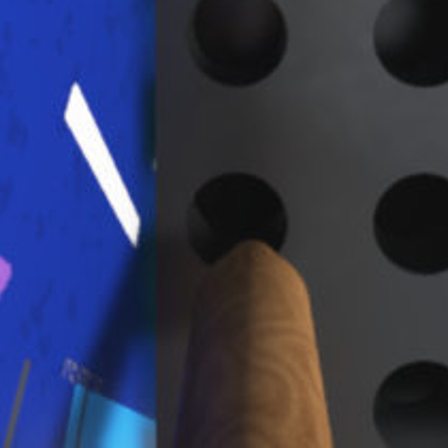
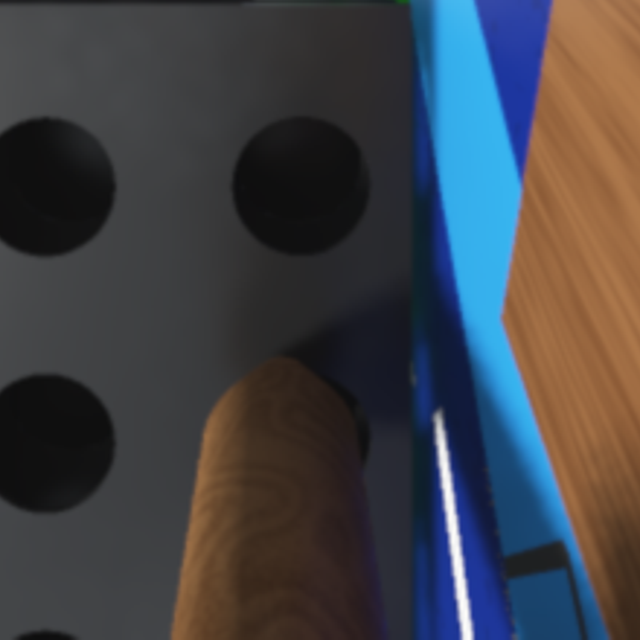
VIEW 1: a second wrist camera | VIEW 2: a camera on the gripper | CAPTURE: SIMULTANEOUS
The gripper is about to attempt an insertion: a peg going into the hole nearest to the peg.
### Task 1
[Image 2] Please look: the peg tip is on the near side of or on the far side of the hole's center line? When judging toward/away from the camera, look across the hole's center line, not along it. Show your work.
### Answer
Image 2: tip at (281,388), hole at (301,442)
Image 1: tip at (251,263), hole at (236,223)
Let g be the gap along the axis, d the offset away from image 2's camera, and s the offset to the right in image 2
s ≈ -3.8 mm
In image 2 it looks -9.0 mm out along the axis: 0.58 g + 0.82 d + 0.02 s = -9.0
In image 1 it looks 9.5 mm out along the axis: 0.49 g - 0.87 d + 0.08 s = 9.5
Solving: g = 0.3 mm, d = -11.1 mm
Final answer: near side

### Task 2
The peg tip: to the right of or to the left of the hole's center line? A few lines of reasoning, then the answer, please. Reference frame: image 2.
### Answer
Tip at (281,388), hole at (301,442)
Gap along the axis ≈ 0.2 mm
Pushed straight in, it lands at (281,388)
Its miss has a component of 18.9 px left
Scale that way ≈ 4.92 px/mm
Offset = 18.9 / 4.92 = 3.8 mm
Final answer: left

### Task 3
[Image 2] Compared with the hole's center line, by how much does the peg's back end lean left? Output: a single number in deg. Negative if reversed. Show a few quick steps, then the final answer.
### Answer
Tip at (281,388)
50 mm back along its center line: (280,628)
If it were straight, that would be at (283,627)
The difference has a component of 3.2 px left
At about 7.61 px/mm, that's 3.2 / 7.61 = 0.4 mm
Its back end leans asin(0.4 / 50) = 0° that way
Final answer: 0

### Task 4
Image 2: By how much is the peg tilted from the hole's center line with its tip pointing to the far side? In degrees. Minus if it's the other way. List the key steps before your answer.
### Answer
If it were straight, the peg would be seen about 32° from end-on
It's seen about 32° from end-on
Its back end leans 32 - 32 = 0°
Final answer: 0
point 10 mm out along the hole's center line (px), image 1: (235,245)
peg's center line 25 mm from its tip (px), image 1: (251,332)
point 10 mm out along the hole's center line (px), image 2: (303,479)
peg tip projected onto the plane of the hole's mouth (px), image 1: (251,263)
